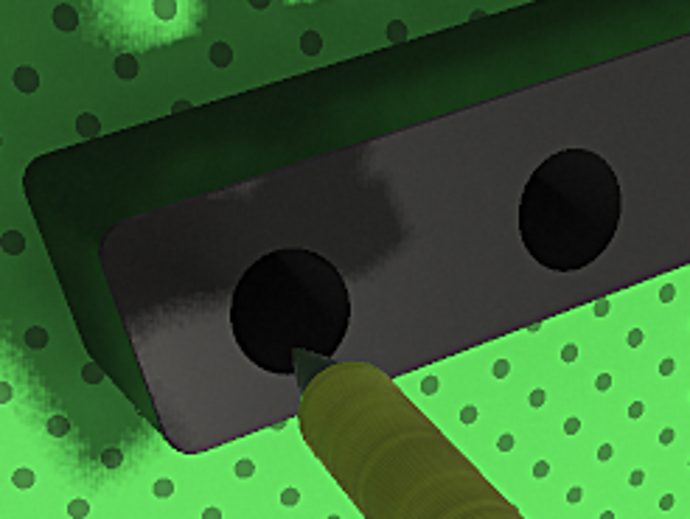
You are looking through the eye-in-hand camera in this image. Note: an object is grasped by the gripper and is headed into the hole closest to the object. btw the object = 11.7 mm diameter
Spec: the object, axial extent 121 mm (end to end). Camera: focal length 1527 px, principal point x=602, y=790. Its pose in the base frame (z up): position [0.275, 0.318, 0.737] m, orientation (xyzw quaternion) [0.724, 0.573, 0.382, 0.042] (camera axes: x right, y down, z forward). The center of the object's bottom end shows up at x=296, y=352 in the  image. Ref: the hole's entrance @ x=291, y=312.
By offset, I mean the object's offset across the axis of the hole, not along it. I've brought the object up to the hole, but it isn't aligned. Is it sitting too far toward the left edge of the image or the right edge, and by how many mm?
The left edge, 2.5 mm

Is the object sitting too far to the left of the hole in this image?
Yes

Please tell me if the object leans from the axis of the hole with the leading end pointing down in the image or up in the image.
Up

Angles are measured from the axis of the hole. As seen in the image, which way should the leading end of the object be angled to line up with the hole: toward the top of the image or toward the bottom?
bottom

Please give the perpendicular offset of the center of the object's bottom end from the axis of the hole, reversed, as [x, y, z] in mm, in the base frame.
[-2.1, 2.7, 0.0]

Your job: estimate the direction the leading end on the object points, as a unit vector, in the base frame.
[-0.04, 0.07, -1.00]

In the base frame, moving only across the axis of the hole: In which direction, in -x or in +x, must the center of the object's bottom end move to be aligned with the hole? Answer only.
-x

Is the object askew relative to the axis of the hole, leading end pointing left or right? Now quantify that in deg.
Right, 4 degrees

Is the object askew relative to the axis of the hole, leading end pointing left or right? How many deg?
Right, 4 degrees

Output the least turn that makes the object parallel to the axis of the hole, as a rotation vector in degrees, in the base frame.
[-4, -2, 0]

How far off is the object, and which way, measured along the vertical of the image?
2.2 mm toward the bottom

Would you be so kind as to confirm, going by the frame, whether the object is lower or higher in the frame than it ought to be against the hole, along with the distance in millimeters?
Lower, 2.2 mm

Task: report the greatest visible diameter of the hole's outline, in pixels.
128 px

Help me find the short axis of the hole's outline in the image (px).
119 px

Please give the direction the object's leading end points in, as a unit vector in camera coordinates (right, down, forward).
[-0.45, -0.55, 0.71]

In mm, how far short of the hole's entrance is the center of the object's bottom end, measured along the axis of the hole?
7.5 mm

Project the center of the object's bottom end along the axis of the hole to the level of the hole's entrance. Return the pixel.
x=274, y=334
